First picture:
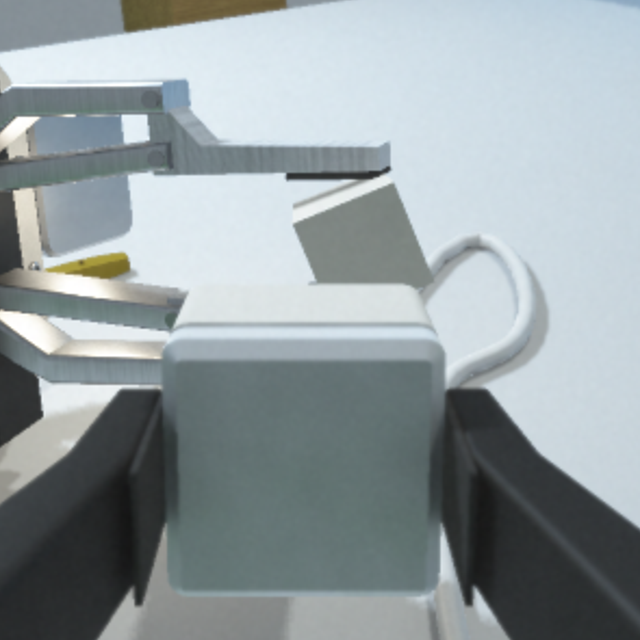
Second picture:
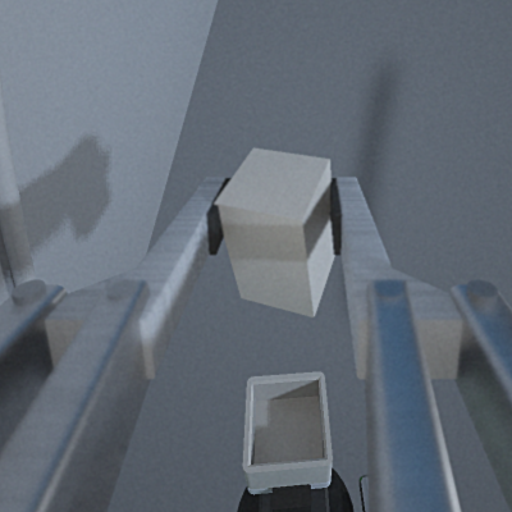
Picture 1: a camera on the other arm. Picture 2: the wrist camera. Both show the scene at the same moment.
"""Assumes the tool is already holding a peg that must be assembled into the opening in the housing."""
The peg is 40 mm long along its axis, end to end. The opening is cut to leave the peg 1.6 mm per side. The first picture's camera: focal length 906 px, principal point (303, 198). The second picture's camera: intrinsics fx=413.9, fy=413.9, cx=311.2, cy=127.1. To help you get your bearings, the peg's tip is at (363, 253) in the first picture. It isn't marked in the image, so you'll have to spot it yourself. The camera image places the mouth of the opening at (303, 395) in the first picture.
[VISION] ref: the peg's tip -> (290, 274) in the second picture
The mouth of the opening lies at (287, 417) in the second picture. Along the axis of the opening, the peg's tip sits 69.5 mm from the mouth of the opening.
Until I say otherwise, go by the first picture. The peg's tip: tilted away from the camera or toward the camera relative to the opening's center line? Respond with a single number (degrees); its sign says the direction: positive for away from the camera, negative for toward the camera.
-4

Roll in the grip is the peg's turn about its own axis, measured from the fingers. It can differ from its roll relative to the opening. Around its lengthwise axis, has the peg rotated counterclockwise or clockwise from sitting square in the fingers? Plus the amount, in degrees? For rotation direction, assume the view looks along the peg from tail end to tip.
clockwise, 18°

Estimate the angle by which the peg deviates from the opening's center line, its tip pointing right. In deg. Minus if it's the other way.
1

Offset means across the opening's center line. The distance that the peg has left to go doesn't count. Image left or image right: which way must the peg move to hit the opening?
Image left

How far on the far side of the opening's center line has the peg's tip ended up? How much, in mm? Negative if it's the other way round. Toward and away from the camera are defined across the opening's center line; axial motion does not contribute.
-2

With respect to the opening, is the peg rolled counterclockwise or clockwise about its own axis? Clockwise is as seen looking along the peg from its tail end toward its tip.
clockwise
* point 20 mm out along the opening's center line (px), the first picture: (303, 346)
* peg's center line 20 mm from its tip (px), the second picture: (283, 232)
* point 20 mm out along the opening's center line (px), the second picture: (285, 393)
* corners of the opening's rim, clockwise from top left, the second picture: (253, 383), (318, 378), (325, 456), (250, 463)
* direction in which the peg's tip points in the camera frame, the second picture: [0.07, 0.82, 0.56]
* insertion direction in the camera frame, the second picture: [0.00, 0.83, 0.56]
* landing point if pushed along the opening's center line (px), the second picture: (294, 381)
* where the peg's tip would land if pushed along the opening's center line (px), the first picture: (396, 372)

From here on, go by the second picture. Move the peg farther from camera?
No

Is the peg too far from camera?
Yes
